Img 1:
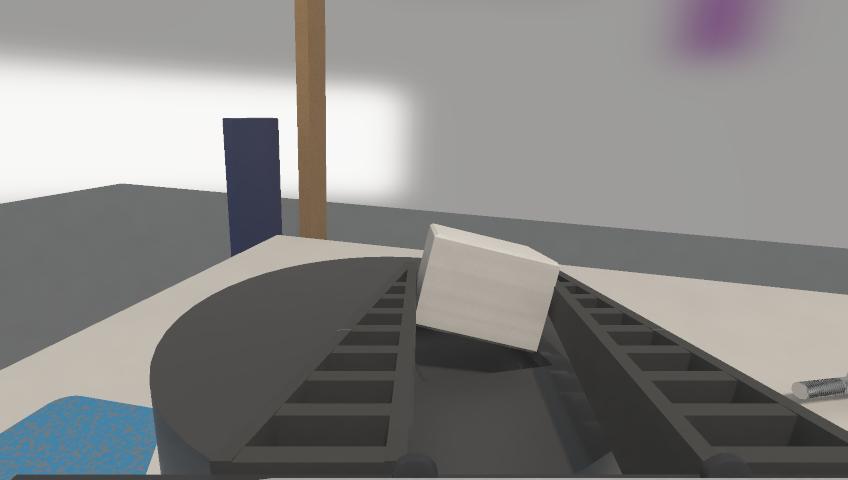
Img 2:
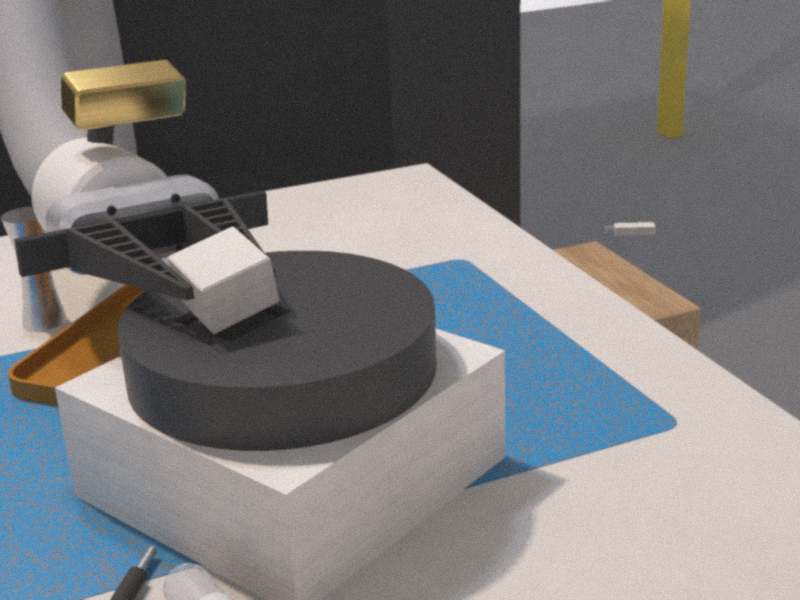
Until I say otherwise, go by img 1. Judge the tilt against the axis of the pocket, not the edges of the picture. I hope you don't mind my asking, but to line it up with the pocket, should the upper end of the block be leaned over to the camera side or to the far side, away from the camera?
Camera side

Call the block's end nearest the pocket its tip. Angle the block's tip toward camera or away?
away

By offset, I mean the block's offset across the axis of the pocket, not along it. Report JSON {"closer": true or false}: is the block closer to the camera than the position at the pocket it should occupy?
{"closer": true}

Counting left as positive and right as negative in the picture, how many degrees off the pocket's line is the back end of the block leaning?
-10°
